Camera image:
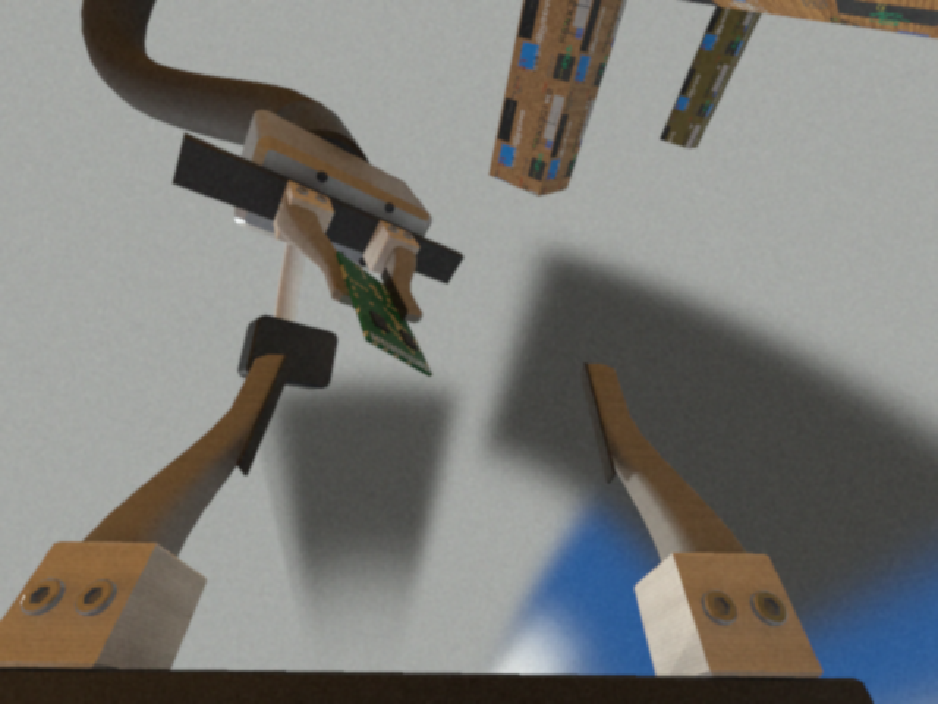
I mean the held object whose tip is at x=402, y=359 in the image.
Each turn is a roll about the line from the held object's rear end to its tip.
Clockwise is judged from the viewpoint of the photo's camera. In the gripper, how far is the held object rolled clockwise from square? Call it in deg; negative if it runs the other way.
18
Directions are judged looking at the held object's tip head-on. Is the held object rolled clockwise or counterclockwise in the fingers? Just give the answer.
Clockwise
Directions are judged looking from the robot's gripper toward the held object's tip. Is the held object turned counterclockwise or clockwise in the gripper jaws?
Counterclockwise
